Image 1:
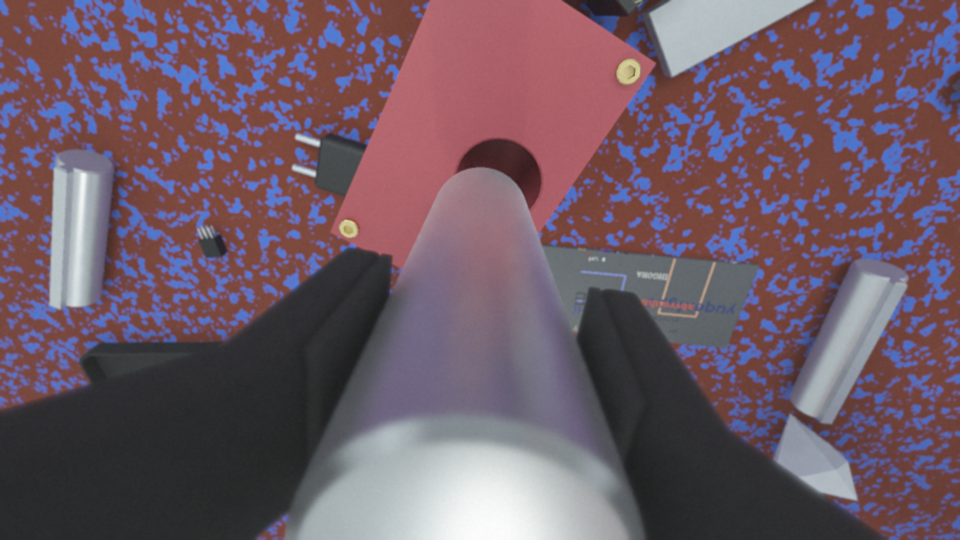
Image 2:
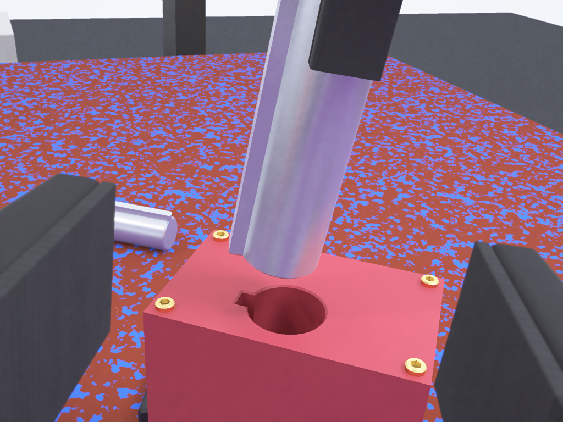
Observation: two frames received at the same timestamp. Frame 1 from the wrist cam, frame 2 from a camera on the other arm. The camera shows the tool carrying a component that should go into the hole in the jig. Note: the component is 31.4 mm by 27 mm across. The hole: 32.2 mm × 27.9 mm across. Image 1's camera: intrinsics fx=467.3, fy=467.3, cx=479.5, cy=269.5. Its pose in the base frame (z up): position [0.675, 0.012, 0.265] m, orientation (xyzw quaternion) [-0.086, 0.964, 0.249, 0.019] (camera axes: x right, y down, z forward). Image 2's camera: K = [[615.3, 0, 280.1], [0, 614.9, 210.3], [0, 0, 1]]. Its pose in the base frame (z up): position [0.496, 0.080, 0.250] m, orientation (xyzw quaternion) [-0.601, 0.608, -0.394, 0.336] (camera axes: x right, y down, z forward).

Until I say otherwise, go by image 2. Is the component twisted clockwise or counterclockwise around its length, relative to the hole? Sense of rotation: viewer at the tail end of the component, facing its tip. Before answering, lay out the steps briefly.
Across its tip, its midline runs from (237, 251) to (319, 262)
Matched to the hole, that would run from (240, 243) to (318, 271)
So it's rolled about 22° counterclockwise
Answer: Counterclockwise
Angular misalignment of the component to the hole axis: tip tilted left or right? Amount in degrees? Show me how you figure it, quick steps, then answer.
Tip at (279, 256)
50 mm back along its center line: (313, 124)
If it were straight, that would be at (289, 119)
The difference has a component of 23.9 px right
At about 3.26 px/mm, that's 23.9 / 3.26 = 7.3 mm
Its tail end leans asin(7.3 / 50) = 8° that way, so its tip points left
Answer: Left, 8°
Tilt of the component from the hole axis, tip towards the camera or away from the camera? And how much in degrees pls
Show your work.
Tip at (279, 256)
50 mm back along its center line: (313, 124)
If it were straight, that would be at (289, 119)
The difference has a component of 1.6 px towards the camera
At about 1.08 px/mm, that's 1.6 / 1.08 = 1.5 mm
Its tail end leans asin(1.5 / 50) = 2° that way, so its tip points away from the camera
Answer: Away, 2°
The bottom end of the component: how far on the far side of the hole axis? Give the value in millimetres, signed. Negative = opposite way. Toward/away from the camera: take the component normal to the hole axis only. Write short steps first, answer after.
Image 2: tip at (279, 256), hole at (286, 308)
Image 1: tip at (480, 213), hole at (498, 183)
Let g be the gap along the axis, d the offset away from image 2's camera, and s the offset to the right in image 2
s ≈ -4.1 mm
In image 2 it looks 17.2 mm out along the axis: 0.8 g + 0.59 d + 0.01 s = 17.2
In image 1 it looks -3.8 mm across the axis (right is positive): -0.99 d + 0.14 s = -3.8
Solving: g = 19.1 mm, d = 3.3 mm
Answer: 3.3
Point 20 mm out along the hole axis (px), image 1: (494, 205)
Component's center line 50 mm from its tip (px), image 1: (477, 277)
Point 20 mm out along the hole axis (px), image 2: (290, 260)
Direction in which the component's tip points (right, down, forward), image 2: [-0.21, 0.85, 0.49]
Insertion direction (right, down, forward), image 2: [-0.07, 0.88, 0.46]
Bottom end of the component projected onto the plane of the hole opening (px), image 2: (275, 301)
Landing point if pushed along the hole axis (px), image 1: (484, 192)
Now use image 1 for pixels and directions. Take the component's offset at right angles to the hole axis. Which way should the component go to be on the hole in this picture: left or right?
right
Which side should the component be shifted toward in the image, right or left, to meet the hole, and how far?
Right, 3.7 mm
